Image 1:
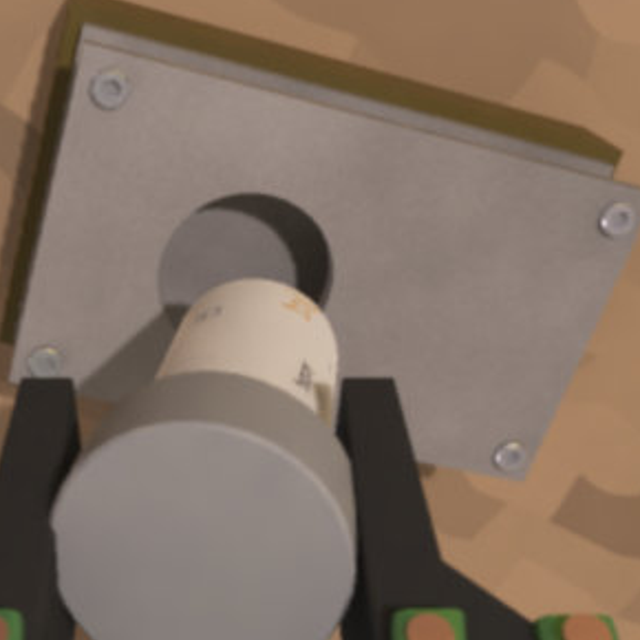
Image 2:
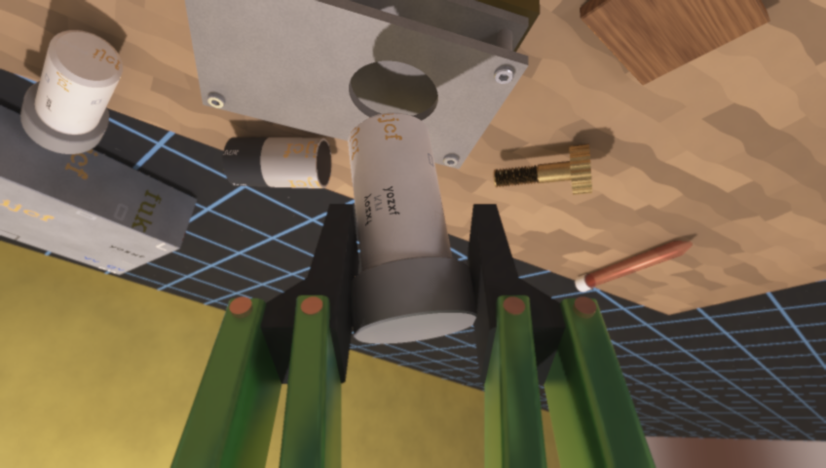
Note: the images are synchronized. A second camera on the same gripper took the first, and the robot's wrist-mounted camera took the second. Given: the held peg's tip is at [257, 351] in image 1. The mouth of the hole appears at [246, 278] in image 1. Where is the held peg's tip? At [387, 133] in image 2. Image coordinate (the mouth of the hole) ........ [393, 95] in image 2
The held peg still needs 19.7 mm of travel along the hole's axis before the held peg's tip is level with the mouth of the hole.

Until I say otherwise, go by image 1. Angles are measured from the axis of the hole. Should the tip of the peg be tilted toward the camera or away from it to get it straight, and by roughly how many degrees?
Toward the camera, 8°
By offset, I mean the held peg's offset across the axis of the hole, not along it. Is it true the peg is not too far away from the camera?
No
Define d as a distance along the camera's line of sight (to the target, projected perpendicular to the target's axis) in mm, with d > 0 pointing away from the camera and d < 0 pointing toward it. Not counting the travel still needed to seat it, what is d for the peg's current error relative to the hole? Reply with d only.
4
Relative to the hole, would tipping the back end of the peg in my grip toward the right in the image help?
Yes
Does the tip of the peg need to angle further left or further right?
Further left
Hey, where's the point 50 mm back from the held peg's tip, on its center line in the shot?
[213, 509]
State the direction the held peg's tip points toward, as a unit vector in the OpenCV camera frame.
[0.14, -0.39, 0.91]
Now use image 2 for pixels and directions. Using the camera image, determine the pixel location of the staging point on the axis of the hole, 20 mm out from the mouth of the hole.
[385, 143]
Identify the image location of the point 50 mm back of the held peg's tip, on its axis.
[410, 286]
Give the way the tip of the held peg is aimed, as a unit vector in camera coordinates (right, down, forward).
[-0.14, -0.91, 0.38]
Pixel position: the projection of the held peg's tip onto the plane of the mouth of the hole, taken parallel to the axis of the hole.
[395, 86]
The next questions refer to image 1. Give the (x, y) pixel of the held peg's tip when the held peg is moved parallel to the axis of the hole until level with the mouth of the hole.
[240, 303]
